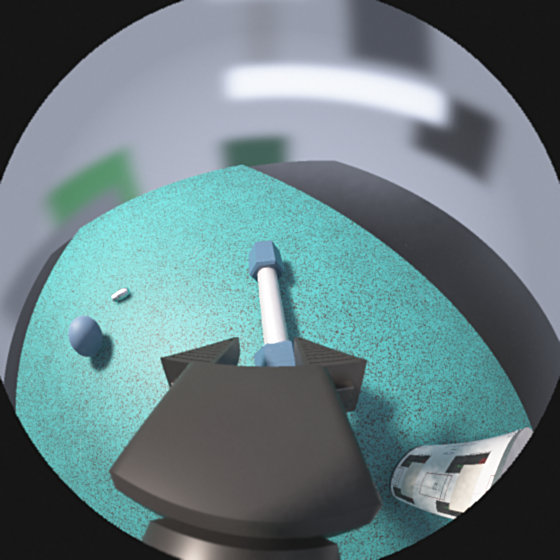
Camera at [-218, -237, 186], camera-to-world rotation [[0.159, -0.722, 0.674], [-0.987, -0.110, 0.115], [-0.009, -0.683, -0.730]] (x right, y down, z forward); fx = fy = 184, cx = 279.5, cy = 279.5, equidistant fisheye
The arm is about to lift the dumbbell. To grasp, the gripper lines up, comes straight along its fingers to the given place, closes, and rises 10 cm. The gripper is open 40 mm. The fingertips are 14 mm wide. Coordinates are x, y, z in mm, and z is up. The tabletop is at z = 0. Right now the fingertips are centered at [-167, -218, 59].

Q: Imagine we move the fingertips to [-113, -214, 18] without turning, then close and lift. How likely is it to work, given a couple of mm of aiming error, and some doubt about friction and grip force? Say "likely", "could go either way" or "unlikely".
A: could go either way

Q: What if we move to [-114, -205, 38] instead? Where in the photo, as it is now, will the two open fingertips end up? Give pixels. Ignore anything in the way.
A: [246, 303] and [286, 302]

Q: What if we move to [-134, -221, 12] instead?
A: [260, 334] and [298, 334]

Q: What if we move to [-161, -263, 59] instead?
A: [302, 346] and [353, 342]

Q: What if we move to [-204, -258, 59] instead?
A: [287, 404] and [346, 398]

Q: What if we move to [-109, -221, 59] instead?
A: [260, 287] and [304, 286]

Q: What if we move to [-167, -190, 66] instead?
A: [204, 333] and [255, 335]

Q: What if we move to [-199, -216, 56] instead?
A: [227, 386] and [285, 387]
